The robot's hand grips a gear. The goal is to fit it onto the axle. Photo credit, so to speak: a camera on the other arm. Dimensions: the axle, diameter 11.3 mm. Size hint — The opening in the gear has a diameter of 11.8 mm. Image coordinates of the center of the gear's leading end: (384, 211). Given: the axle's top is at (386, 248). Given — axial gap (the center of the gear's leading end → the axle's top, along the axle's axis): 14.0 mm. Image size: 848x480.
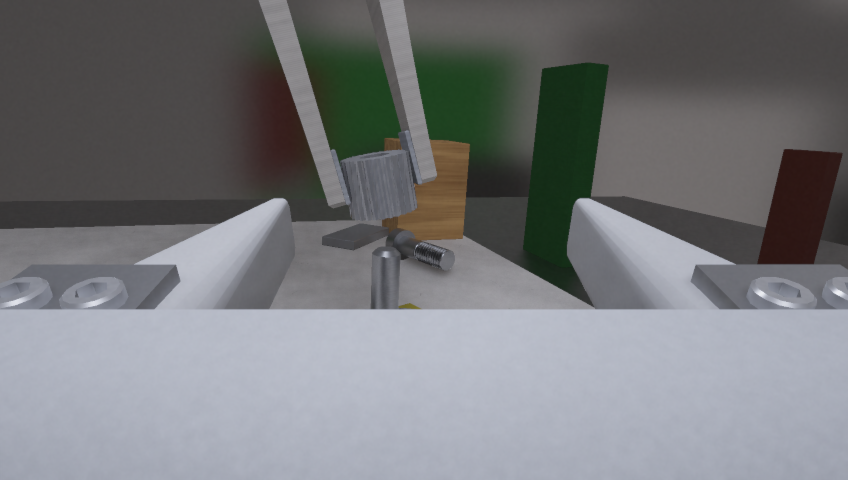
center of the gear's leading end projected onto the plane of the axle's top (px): (383, 245)
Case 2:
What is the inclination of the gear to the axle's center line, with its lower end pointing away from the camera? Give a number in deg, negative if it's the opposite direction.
1
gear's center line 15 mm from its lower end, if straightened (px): (385, 174)
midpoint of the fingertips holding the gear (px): (382, 192)
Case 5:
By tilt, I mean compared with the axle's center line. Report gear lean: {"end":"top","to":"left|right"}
{"end":"top","to":"left"}
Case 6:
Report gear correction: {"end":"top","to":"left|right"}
{"end":"top","to":"right"}
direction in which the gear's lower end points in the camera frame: [0.15, 0.95, 0.28]
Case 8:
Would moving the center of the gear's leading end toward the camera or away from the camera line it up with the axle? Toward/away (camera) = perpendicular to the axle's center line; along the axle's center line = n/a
toward
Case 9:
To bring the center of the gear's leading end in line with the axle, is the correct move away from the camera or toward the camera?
toward
